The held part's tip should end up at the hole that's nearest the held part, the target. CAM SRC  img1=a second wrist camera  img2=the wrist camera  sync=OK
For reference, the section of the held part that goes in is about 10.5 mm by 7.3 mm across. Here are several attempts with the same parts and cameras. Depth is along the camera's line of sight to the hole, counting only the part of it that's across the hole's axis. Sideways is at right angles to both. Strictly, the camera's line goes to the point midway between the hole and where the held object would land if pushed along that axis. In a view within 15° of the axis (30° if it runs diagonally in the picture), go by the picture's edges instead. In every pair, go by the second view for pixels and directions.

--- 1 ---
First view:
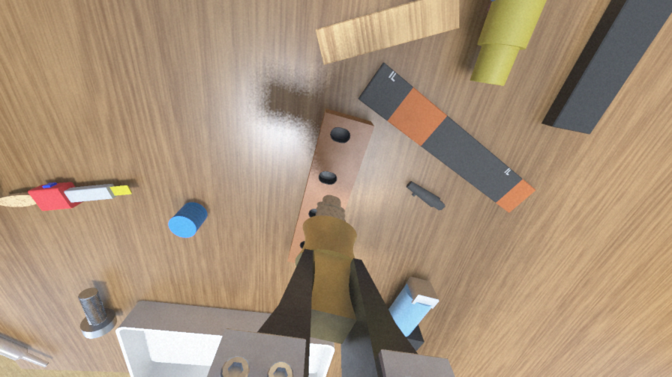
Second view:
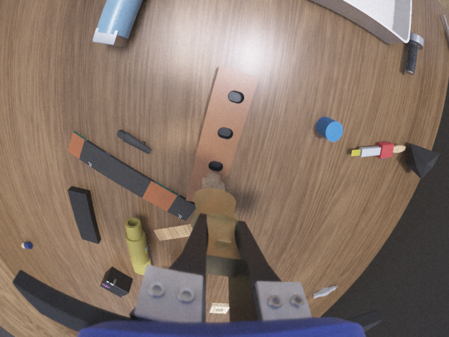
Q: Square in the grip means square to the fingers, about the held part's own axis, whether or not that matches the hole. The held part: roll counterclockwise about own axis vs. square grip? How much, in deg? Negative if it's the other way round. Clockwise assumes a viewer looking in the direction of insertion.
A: -4
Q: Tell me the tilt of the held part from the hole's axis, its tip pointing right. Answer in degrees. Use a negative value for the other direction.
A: -2
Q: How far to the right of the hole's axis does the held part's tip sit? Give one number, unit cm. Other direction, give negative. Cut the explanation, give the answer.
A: -0.2
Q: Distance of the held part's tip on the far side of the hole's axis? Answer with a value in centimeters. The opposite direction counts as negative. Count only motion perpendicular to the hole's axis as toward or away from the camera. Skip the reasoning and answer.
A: -0.3
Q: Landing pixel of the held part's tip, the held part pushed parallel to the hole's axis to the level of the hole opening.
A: x=213, y=163
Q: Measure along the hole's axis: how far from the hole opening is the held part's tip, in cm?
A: 2.4 cm

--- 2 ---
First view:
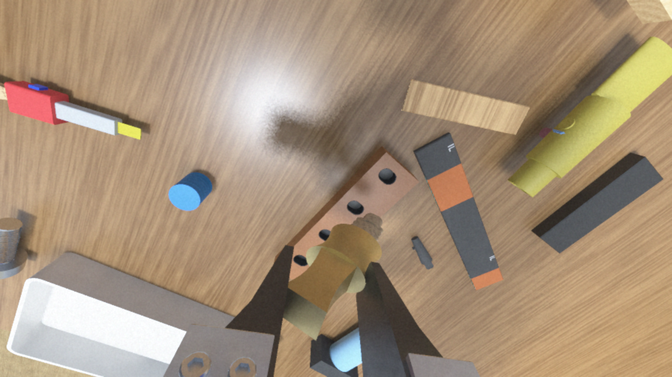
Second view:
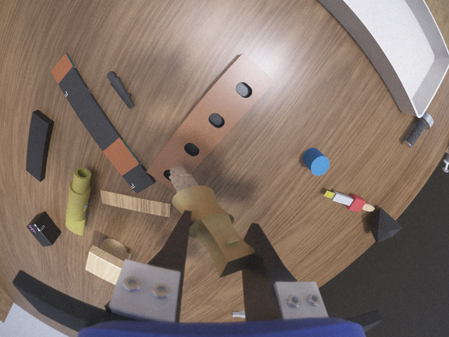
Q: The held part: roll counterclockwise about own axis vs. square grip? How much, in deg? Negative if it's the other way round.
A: 0
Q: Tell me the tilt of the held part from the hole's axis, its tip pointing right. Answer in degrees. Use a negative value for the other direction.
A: -29
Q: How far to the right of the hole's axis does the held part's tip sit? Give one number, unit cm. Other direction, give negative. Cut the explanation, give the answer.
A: -0.5
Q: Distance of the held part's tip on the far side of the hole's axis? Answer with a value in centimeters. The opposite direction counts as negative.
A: 0.8
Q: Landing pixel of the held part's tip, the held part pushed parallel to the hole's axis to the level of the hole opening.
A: x=182, y=156
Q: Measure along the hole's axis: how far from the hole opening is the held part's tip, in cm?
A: 2.3 cm

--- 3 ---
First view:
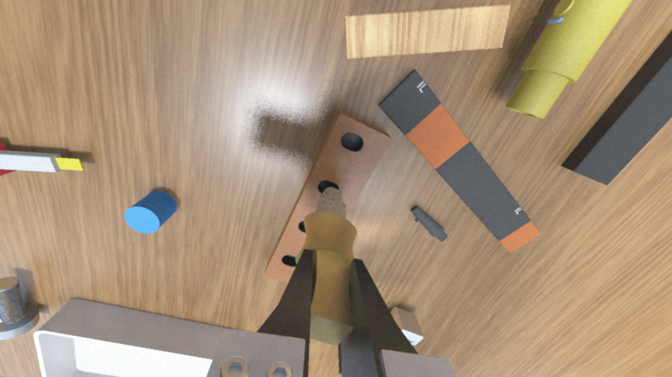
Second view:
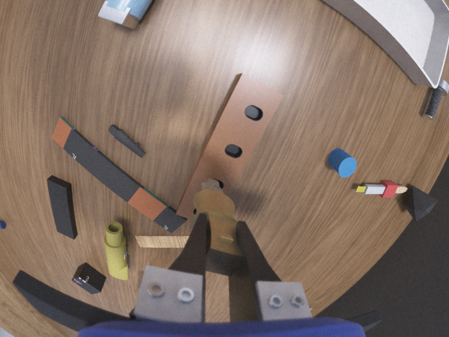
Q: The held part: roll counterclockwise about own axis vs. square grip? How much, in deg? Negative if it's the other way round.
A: -11
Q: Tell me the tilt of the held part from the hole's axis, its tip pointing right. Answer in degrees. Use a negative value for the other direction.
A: -4
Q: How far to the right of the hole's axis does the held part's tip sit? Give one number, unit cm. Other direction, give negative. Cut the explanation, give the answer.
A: -0.3
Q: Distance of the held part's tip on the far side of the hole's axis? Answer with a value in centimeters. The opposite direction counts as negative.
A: -0.2
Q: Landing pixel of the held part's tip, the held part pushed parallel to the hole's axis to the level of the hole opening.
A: x=211, y=182
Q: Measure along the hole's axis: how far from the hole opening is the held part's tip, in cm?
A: 0.2 cm

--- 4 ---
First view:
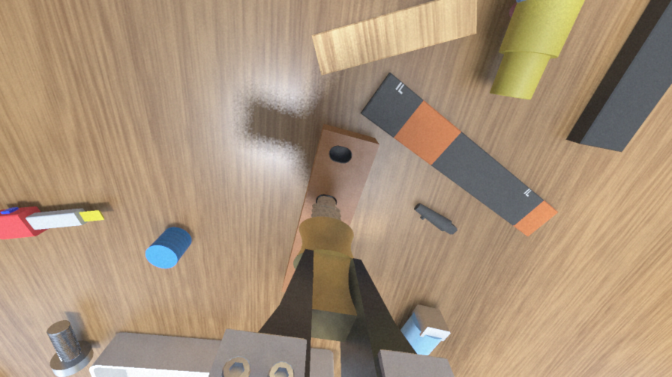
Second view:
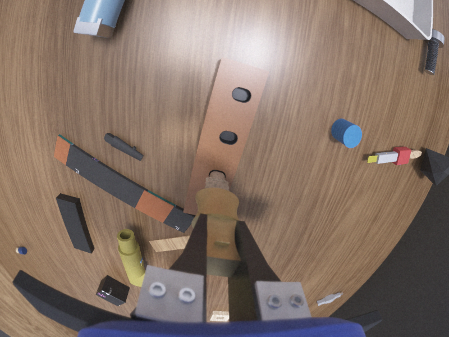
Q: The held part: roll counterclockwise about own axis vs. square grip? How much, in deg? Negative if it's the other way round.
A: 0
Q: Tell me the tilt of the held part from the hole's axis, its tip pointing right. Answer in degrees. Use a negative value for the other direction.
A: 0
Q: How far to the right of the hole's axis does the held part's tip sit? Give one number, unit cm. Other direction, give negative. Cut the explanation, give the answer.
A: 0.0
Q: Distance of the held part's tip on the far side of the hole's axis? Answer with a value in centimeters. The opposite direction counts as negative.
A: 0.0
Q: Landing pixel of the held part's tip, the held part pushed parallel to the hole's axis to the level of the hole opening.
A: x=217, y=175
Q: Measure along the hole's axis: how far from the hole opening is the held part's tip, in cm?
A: 0.0 cm
